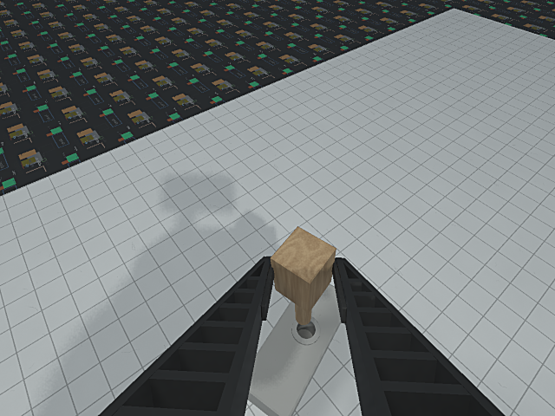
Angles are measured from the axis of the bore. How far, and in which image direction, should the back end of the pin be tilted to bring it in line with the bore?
4° to the right
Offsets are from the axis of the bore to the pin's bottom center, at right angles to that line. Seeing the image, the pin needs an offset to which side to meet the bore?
The right
